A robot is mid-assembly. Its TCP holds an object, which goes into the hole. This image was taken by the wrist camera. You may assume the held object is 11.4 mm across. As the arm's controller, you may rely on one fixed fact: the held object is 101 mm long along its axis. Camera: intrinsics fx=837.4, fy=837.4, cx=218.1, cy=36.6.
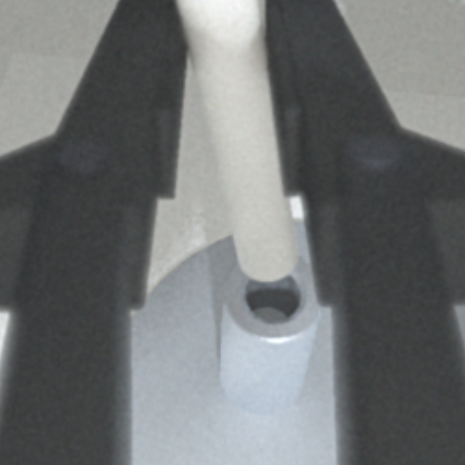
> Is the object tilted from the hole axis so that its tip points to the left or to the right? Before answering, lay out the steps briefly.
Tip at [268, 255]
50 mm back along its center line: [229, 57]
If it were straight, that would be at [290, 85]
The difference has a component of 66.0 px to the left
At about 6.84 px/mm, that's 66.0 / 6.84 = 9.6 mm
Its rear end leans asin(9.6 / 50) = 11° that way, so its tip points to the right
=> right
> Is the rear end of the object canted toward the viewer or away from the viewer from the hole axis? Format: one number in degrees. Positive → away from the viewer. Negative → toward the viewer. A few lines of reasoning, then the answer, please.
Tip at [268, 255]
50 mm back along its center line: [229, 57]
If it were straight, that would be at [290, 85]
The difference has a component of 24.3 px away from the viewer
At about 5.21 px/mm, that's 24.3 / 5.21 = 4.7 mm
Its rear end leans asin(4.7 / 50) = 5° that way, so its tip points toward the viewer
=> +5
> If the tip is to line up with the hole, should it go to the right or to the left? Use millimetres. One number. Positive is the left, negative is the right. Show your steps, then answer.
Tip at [268, 255], hole at [273, 292]
Gap along the axis ≈ 19.7 mm
Pushed straight in, it lands at [262, 302]
Its miss has a component of 9.4 px to the left
Scale that way ≈ 4.9 px/mm
Offset = 9.4 / 4.9 = 1.9 mm
=> -1.9
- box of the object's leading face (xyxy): [238, 230, 298, 281]
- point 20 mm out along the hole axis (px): [280, 244]
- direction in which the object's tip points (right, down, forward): [0.16, 0.76, 0.64]
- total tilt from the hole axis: 12°
